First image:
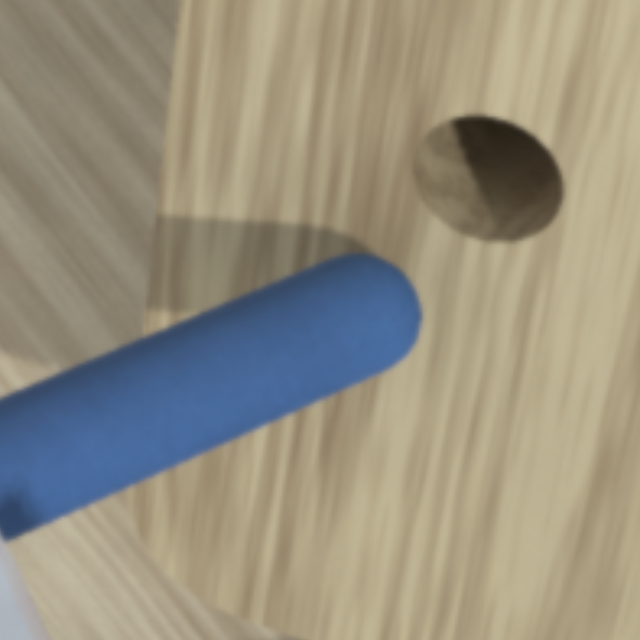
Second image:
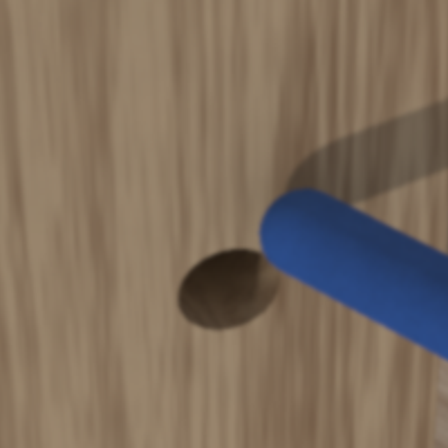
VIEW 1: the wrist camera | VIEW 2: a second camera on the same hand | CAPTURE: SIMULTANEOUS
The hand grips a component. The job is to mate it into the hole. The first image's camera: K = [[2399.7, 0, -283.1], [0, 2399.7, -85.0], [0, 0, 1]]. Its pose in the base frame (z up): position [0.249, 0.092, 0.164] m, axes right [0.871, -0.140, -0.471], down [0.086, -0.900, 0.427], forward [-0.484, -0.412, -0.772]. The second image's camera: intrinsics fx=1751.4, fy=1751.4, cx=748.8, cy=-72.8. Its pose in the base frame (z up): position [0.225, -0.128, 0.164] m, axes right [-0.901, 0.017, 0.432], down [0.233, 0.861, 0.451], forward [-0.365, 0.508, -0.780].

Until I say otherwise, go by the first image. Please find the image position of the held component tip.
(403, 294)
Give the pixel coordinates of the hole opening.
(487, 179)
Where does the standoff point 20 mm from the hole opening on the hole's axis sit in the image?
(418, 337)
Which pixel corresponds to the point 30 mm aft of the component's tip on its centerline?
(72, 438)
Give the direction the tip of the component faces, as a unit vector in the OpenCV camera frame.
[0.87, -0.26, 0.42]
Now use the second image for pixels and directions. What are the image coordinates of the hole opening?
(229, 289)
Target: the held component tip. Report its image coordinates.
(273, 215)
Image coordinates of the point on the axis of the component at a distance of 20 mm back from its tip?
(422, 294)
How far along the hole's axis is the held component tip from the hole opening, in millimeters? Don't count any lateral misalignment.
2.2 mm
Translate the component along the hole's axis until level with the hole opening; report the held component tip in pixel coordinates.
(268, 203)
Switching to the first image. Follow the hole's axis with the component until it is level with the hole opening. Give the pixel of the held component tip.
(410, 278)
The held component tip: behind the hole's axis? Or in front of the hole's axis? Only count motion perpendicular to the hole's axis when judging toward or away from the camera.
behind
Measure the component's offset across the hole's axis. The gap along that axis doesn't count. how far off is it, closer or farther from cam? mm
farther, 10.8 mm
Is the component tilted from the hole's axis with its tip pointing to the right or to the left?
right
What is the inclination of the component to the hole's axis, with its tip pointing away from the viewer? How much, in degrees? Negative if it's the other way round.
-8
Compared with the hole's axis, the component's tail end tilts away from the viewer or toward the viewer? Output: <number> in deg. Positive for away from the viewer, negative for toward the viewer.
8
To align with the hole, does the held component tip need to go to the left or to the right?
right
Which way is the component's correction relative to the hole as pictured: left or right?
Right
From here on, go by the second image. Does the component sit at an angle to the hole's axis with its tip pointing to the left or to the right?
left
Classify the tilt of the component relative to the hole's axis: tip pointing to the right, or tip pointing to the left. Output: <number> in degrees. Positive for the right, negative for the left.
-32
